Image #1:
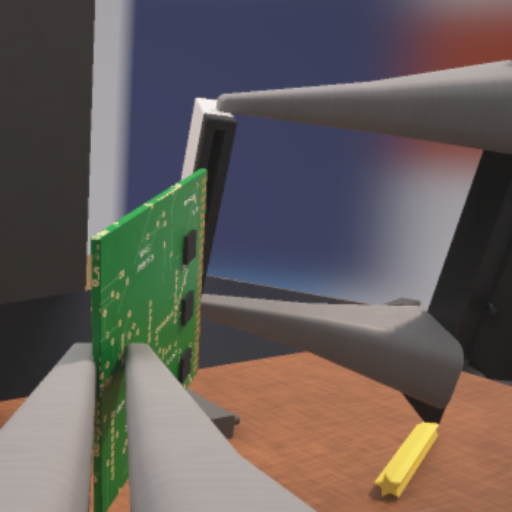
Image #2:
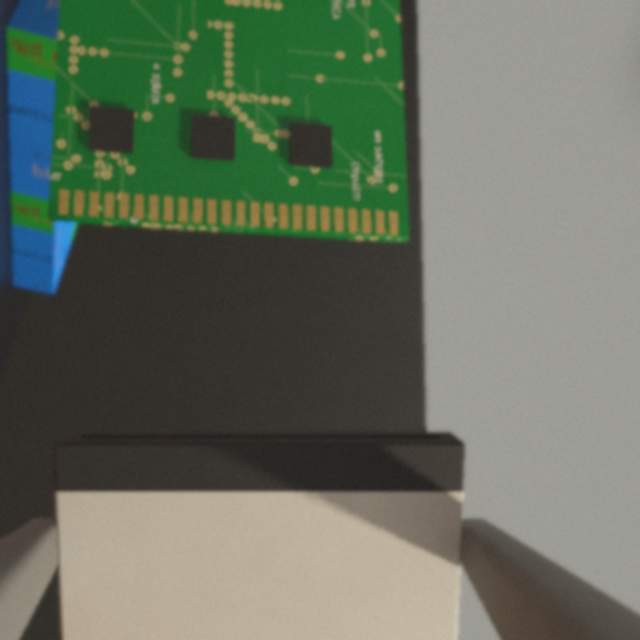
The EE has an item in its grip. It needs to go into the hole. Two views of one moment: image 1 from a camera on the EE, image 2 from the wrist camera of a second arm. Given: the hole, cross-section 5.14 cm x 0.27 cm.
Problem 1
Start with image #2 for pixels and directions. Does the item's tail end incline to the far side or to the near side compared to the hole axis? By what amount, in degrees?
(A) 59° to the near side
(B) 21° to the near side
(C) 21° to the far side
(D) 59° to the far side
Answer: C
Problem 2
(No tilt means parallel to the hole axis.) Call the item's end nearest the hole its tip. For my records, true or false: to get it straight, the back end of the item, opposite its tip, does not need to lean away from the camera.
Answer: True
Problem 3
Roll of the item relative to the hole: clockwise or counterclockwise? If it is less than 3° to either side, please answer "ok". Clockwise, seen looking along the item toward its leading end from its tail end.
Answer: counterclockwise
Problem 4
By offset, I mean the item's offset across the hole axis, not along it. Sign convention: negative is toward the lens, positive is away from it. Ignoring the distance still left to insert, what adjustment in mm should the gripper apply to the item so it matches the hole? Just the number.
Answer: -2.5
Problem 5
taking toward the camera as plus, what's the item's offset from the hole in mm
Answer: -2.5 mm
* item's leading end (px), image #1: (199, 275)
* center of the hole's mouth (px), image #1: (201, 223)
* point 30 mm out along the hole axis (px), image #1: (212, 264)
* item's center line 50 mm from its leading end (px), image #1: (116, 366)
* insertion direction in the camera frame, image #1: [0.05, -0.37, 0.93]
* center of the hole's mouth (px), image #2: (259, 436)
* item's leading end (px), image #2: (233, 230)
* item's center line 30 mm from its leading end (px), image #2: (234, 39)
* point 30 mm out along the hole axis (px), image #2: (259, 219)
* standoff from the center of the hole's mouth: 28.8 mm
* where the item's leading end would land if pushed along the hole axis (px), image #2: (234, 433)
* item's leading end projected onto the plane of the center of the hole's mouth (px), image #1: (190, 234)
